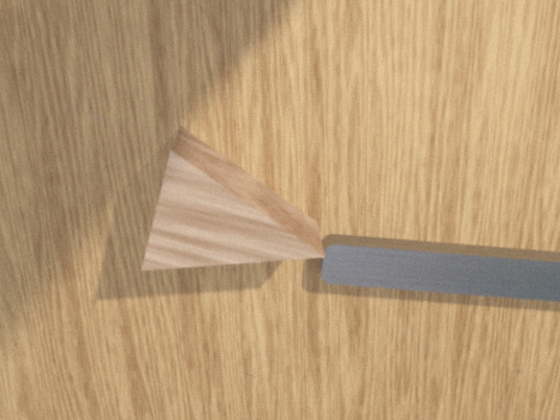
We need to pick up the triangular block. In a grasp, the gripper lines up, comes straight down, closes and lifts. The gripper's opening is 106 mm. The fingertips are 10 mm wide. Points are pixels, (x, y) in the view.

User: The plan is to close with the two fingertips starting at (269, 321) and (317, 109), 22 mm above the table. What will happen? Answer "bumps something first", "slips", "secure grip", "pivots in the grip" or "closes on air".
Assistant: secure grip
